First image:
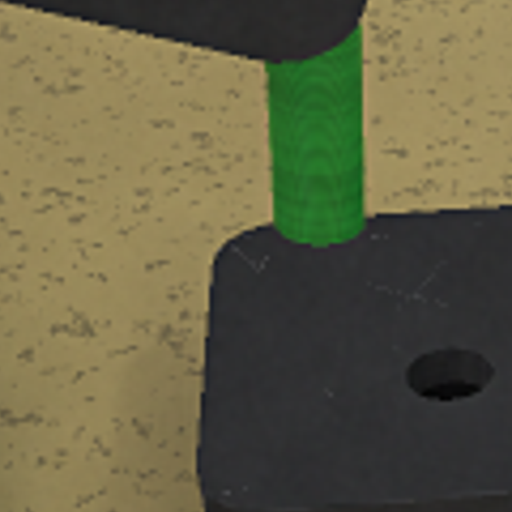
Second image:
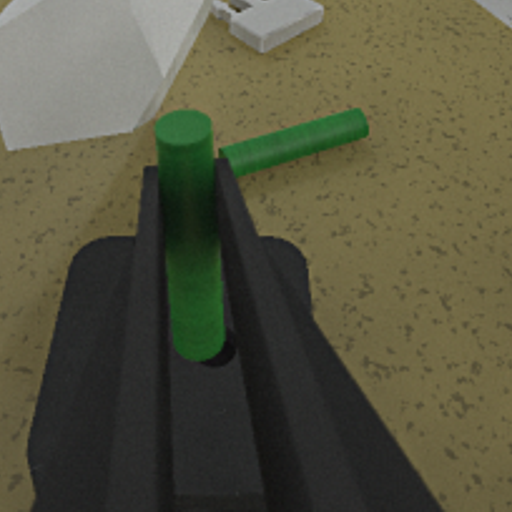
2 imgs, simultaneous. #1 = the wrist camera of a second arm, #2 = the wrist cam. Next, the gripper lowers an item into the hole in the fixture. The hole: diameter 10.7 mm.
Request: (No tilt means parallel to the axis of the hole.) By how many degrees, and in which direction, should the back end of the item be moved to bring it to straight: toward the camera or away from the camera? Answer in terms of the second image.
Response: 5.3°, toward the camera

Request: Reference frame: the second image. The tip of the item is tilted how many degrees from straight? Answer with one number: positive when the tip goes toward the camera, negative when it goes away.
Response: +5.3°

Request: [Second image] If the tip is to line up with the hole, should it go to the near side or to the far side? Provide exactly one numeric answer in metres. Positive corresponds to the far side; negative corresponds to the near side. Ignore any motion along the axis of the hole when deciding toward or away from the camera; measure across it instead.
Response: 0.0129

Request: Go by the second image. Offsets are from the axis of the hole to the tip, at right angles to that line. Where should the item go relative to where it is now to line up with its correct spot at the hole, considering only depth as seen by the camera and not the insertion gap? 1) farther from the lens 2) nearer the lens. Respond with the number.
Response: 1

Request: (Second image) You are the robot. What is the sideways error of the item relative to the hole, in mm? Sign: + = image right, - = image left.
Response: -3.3 mm

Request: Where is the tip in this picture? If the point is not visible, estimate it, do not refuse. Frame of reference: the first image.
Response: (319, 221)

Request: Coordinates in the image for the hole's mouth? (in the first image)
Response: (449, 373)

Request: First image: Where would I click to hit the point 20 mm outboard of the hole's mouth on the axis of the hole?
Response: (435, 235)

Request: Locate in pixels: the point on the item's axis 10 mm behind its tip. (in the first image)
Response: (316, 143)

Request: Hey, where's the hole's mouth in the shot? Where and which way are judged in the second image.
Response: (214, 345)

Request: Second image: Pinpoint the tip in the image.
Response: (198, 337)

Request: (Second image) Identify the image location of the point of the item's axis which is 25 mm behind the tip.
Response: (191, 239)

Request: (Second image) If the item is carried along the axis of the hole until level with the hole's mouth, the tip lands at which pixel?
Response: (202, 403)

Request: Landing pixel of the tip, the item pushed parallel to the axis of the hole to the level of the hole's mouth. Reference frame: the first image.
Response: (341, 371)
